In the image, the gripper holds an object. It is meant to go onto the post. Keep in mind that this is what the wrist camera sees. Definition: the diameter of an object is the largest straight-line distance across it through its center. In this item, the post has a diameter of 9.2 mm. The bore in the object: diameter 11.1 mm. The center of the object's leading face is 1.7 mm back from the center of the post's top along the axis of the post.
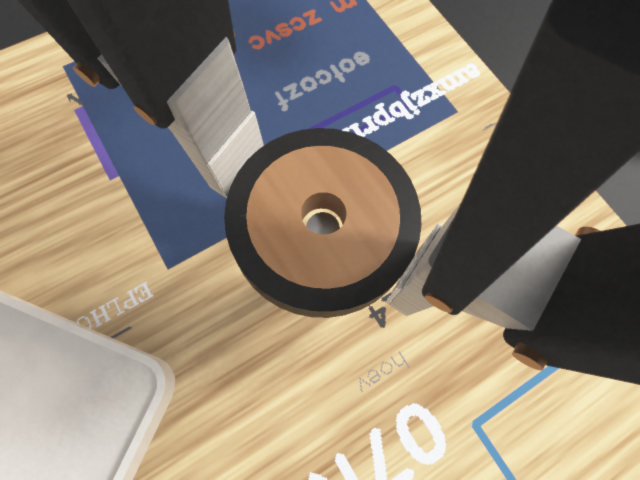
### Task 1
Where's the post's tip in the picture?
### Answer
(322, 227)
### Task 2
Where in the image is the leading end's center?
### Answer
(322, 227)
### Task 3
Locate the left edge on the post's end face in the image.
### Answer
(306, 225)
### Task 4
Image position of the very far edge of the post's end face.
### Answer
(324, 212)
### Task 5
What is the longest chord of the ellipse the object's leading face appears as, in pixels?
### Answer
179
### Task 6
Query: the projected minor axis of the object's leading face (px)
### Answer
168
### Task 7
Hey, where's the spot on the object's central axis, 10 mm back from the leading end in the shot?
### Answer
(323, 213)
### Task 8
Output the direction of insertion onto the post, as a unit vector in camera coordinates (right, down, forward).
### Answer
[-0.03, 0.32, 0.95]
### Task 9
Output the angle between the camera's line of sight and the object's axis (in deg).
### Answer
20
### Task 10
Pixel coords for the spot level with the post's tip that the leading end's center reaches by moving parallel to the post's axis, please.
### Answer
(321, 230)
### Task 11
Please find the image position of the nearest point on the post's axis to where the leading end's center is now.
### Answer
(323, 225)
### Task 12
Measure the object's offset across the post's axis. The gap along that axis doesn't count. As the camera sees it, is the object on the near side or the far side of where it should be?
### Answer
the near side
